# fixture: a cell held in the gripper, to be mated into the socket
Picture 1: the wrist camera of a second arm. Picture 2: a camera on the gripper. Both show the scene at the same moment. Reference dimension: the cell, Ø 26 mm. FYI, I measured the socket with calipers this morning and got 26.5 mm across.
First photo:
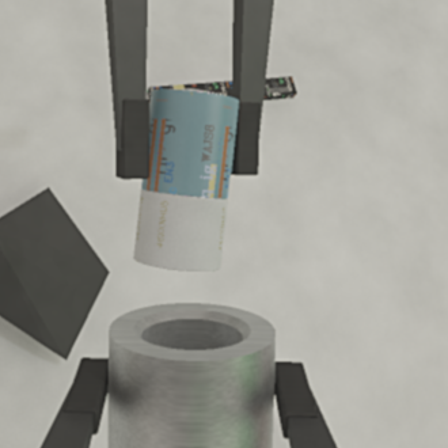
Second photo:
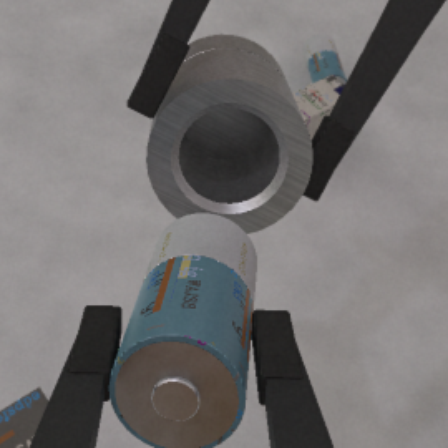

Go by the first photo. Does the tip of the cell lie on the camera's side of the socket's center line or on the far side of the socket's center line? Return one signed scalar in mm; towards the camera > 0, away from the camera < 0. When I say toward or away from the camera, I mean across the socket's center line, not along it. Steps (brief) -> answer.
The first photo: leading end at (176, 263), socket at (192, 327)
The second photo: leading end at (205, 259), socket at (229, 159)
Let g be the gap along the axis, d the offset away from the first photo's camera, and s the offset to the right in the first photo
s ≈ -4.6 mm
In the first photo it looks 18.3 mm out along the axis: 0.94 g + 0.33 d = 18.3
In the second photo it looks 24.2 mm out along the axis: 0.36 g + 0.78 d - 0.51 s = 24.2
Solving: g = 11.5 mm, d = 22.7 mm
So: -22.7
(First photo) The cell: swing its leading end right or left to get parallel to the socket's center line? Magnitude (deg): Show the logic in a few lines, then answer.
Leading end at (176, 263)
50 mm back along its center line: (195, 95)
If it were straight, that would be at (179, 93)
The difference has a component of 15.7 px right
At about 3.41 px/mm, that's 15.7 / 3.41 = 4.6 mm
Its tail end leans asin(4.6 / 50) = 5° that way, so its leading end points left
So: 5° right
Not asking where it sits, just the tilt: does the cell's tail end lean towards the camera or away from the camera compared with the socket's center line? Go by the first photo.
away
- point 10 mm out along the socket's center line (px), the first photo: (193, 290)
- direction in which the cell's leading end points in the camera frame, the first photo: [-0.11, 0.99, -0.01]
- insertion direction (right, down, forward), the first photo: [-0.02, 1.00, 0.07]
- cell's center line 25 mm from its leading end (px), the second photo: (193, 318)
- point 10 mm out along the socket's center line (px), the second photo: (231, 174)
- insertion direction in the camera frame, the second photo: [0.00, -0.22, 0.98]
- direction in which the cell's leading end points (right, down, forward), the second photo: [0.12, -0.24, 0.96]
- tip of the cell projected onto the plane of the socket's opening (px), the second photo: (205, 238)
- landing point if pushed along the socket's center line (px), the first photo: (176, 301)
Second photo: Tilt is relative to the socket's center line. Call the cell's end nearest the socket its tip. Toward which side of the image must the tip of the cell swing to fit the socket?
Left
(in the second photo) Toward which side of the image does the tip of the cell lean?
Right
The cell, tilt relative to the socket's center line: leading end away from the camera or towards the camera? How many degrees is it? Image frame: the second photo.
1° towards
